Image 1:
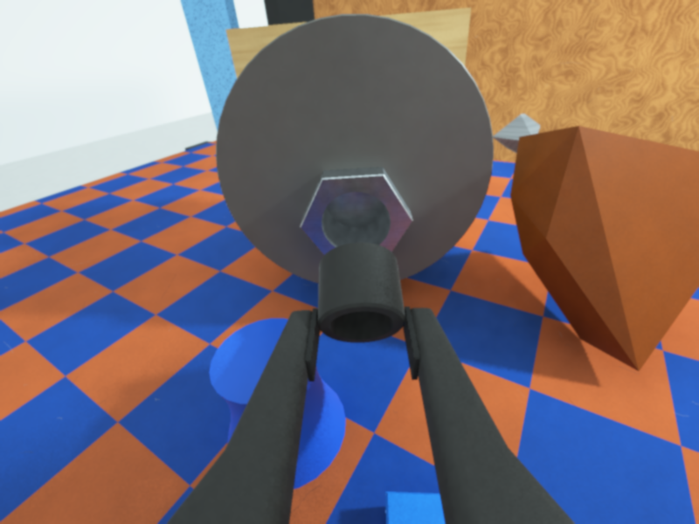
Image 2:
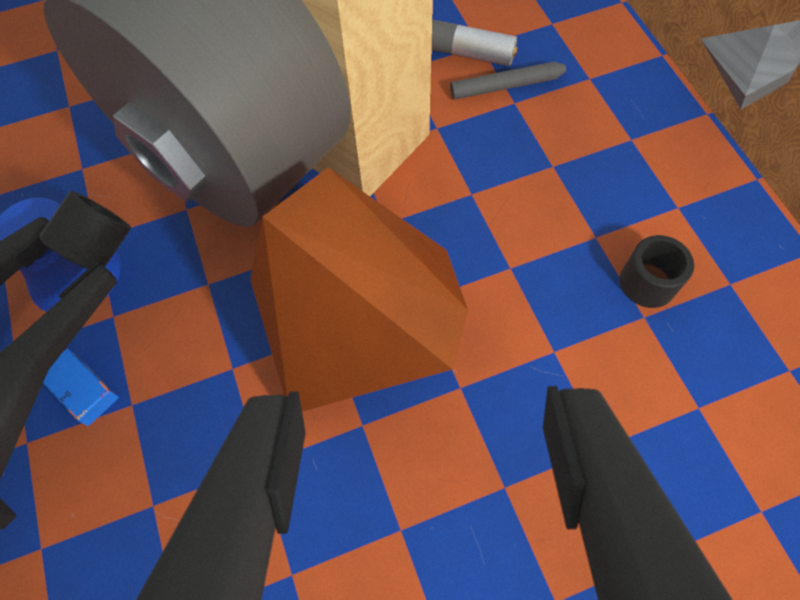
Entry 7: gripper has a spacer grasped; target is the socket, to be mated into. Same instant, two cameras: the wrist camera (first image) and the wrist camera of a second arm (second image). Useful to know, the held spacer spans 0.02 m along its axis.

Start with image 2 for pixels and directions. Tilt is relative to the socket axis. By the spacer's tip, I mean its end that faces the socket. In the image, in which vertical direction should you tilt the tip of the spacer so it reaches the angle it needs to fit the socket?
Down
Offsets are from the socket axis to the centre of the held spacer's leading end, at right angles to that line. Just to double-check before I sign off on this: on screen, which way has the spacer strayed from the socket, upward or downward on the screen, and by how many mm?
Downward, 1.2 mm
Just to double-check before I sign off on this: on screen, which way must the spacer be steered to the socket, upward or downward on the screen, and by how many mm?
Upward, 1.2 mm
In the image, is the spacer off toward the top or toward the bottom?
Bottom
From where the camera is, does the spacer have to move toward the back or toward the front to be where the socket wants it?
front
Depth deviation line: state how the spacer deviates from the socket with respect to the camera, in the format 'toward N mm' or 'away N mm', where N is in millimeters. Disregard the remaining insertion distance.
away 0.6 mm
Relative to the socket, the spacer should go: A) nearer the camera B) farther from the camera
A
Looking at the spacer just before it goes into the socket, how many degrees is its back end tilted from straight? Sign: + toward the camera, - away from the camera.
-14°
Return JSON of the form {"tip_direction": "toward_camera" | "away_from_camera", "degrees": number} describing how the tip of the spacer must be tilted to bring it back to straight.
{"tip_direction": "away_from_camera", "degrees": 14}
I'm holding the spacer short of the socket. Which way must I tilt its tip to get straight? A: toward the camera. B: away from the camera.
B
